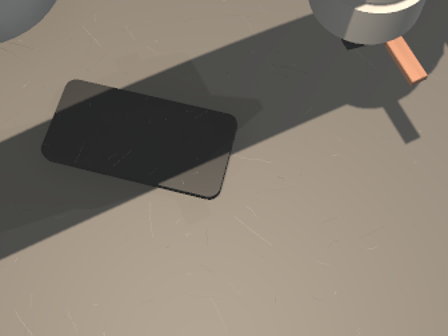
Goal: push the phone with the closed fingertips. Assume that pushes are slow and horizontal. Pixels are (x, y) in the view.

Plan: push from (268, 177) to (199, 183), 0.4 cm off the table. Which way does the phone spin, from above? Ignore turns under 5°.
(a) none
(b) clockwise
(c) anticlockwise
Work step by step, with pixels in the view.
In the view, it goes mostly left.
The center of mass is at (140, 137).
The push's line passes below the center of mass.
Pushing left, below the center of mass, turns it clockwise.
Answer: b
